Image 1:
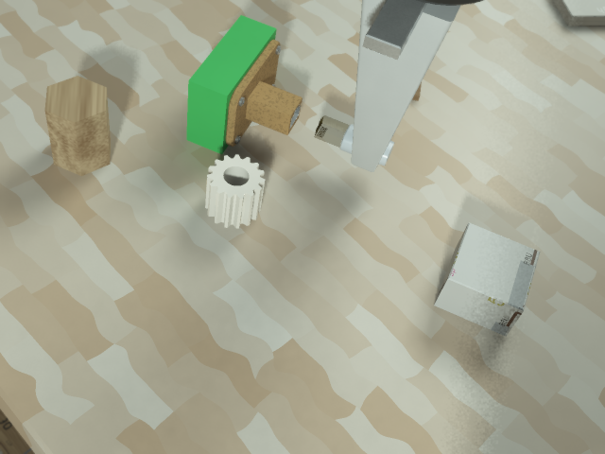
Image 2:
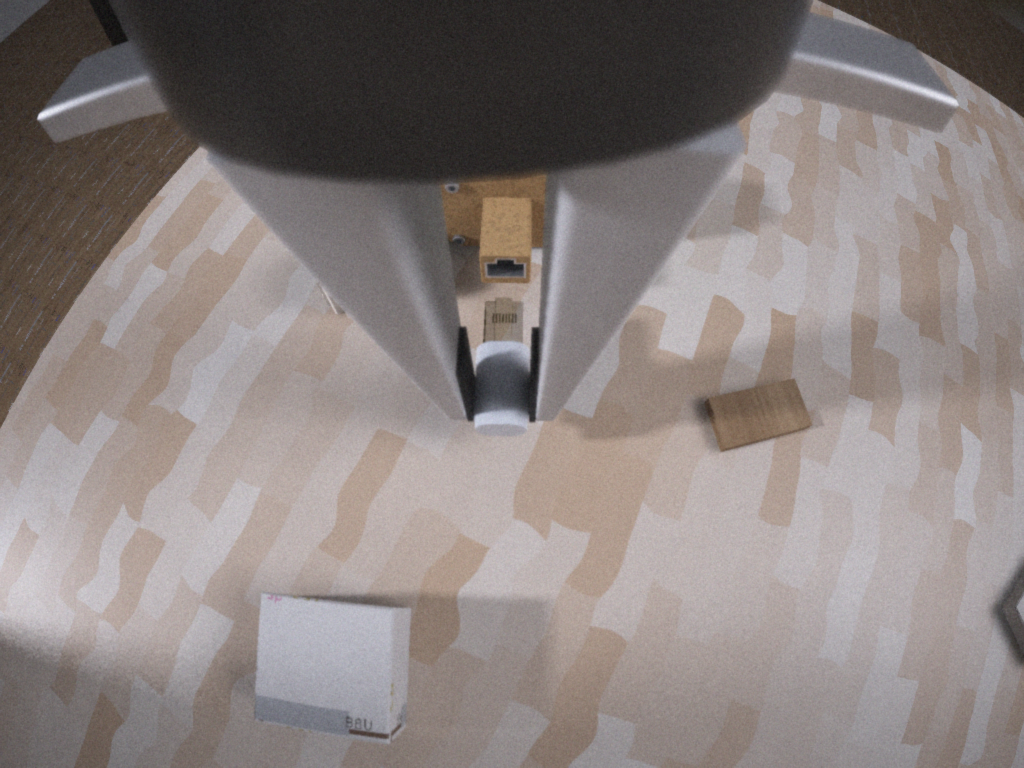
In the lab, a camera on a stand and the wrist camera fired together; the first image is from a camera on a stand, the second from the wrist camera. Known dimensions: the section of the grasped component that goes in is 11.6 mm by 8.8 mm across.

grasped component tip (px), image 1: x=319, y=126
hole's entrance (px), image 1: x=295, y=116
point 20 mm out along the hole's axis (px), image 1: x=329, y=130
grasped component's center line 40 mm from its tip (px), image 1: x=389, y=154
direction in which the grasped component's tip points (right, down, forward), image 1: [-0.91, -0.38, 0.14]
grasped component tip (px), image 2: x=504, y=306
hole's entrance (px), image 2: x=505, y=270
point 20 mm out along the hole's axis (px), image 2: x=503, y=323
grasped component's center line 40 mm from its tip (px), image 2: x=500, y=429
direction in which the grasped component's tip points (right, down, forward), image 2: [0.02, -0.92, 0.40]
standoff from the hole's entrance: 13.9 mm
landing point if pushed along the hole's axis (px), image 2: x=505, y=270
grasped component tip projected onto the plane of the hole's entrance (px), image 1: x=295, y=116
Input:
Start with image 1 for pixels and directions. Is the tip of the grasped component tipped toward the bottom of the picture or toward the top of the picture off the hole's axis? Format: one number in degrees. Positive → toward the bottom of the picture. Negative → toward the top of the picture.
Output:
0
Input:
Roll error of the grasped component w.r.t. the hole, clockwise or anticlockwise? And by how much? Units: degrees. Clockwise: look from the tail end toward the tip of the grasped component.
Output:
anticlockwise, 1 degree
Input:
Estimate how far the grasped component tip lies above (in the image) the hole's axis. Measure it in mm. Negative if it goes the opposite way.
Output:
0.0
